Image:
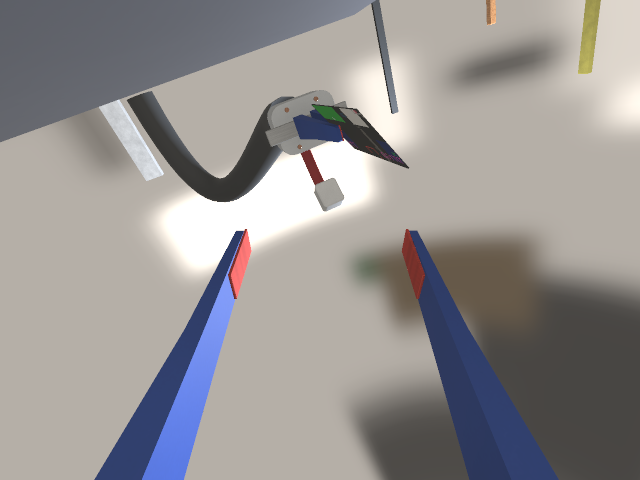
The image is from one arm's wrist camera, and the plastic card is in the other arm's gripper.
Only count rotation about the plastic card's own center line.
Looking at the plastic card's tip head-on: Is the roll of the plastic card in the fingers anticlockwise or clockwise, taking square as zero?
anticlockwise

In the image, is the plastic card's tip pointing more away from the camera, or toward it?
toward

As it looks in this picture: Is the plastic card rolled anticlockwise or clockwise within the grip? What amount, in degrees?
30 degrees anticlockwise

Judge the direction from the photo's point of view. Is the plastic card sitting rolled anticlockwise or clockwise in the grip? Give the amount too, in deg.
30 degrees anticlockwise

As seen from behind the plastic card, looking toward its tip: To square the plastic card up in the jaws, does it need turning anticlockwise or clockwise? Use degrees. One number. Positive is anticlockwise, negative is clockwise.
30
